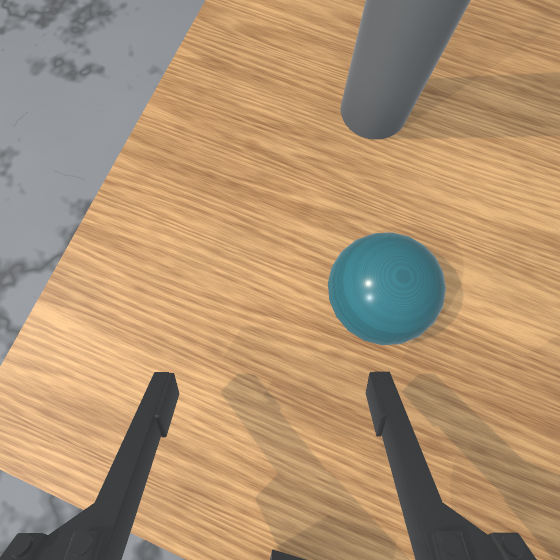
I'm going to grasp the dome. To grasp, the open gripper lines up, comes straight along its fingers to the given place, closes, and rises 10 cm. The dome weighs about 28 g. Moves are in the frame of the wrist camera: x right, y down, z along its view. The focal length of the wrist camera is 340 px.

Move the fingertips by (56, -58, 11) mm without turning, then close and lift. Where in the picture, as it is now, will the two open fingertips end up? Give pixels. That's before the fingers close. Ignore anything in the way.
(313, 242) and (488, 241)

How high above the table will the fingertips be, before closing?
28 mm

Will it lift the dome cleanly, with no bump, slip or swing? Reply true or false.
false

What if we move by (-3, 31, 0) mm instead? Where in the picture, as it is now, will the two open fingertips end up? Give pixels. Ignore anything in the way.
(169, 461) and (359, 460)

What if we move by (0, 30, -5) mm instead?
(173, 464) and (370, 463)
